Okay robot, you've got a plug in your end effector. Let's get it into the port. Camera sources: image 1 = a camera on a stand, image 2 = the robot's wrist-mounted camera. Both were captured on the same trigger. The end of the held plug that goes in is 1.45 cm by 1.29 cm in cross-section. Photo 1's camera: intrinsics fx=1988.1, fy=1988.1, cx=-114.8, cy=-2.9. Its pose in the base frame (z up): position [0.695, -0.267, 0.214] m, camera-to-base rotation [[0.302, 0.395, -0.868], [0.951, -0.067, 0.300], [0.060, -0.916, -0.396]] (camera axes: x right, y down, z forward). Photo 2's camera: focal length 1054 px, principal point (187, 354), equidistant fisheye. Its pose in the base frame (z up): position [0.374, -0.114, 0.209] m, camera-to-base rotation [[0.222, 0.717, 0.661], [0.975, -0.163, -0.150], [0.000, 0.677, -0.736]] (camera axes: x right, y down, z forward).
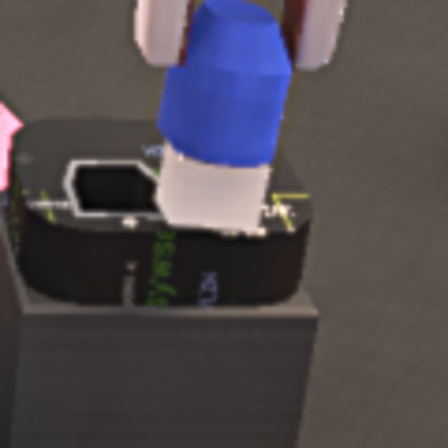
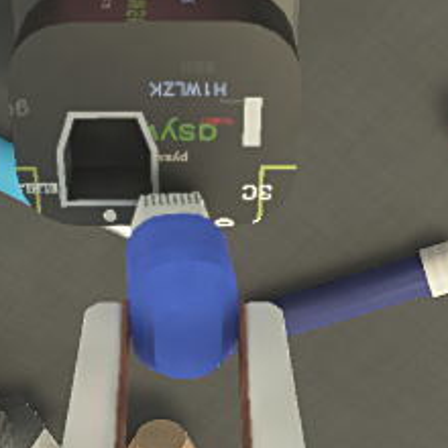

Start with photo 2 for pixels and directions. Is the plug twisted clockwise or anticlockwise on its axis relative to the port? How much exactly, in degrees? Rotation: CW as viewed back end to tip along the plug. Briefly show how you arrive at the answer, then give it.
Across its tip, its midline runs from (130, 236) to (211, 231)
Matched to the port, that would run from (130, 236) to (211, 231)
So it's rolled about 0°
Answer: 0°
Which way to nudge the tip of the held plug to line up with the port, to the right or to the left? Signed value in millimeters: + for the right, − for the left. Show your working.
Tip at (170, 233), port at (107, 160)
Gap along the axis ≈ 3.3 mm
Pushed straight in, it lands at (171, 221)
Its miss has a component of 67.5 px to the right
Scale that way ≈ 6.33 px/mm
Offset = 67.5 / 6.33 = 10.7 mm
Answer: -10.7
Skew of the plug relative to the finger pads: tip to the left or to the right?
Left
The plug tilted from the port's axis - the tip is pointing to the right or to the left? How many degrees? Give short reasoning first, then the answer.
Tip at (170, 233)
30 mm back along its center line: (188, 342)
If it were straight, that would be at (168, 363)
The difference has a component of 18.0 px to the right
At about 7.34 px/mm, that's 18.0 / 7.34 = 2.5 mm
Its back end leans asin(2.5 / 30) = 5° that way, so its tip points to the left
Answer: Left, 5°
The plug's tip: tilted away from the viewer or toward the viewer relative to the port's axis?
Away
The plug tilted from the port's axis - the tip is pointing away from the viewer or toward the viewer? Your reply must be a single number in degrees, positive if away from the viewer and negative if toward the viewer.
7
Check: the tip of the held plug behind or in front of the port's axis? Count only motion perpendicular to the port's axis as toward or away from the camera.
Behind
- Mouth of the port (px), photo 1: (116, 188)
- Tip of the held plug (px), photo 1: (200, 209)
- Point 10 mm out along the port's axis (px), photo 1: (123, 130)
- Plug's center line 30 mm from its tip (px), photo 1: (239, 13)
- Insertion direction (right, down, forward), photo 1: [-0.06, 0.92, 0.40]
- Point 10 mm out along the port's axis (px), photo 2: (103, 195)
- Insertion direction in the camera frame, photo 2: [0.00, -0.68, 0.74]
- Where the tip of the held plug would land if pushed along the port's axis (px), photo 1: (197, 229)
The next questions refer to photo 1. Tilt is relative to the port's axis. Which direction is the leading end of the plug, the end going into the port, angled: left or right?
left
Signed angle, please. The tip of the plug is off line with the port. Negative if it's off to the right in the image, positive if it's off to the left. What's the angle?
3°
